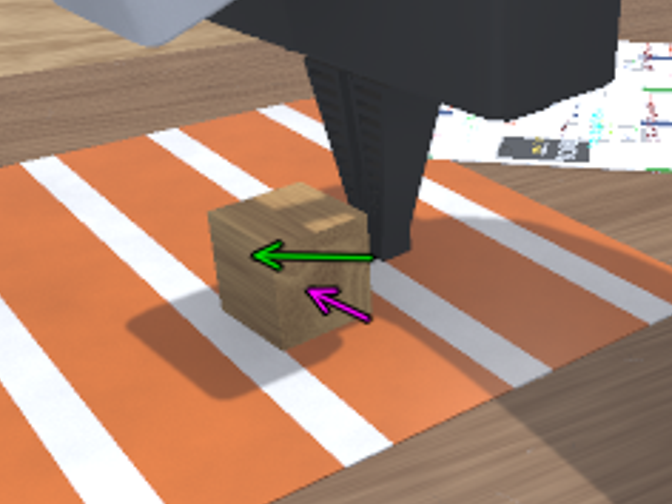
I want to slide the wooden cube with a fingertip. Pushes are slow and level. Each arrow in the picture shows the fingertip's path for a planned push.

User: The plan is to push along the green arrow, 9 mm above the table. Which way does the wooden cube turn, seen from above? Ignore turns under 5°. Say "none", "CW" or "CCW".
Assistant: CCW
